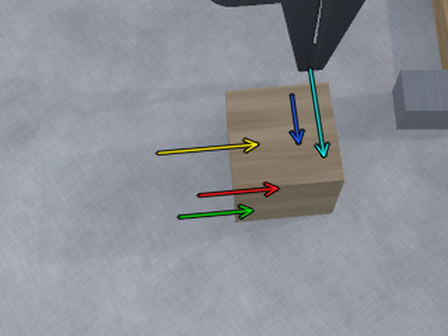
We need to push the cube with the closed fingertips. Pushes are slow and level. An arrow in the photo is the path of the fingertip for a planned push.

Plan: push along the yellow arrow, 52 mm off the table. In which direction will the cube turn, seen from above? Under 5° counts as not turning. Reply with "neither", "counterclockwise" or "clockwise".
neither
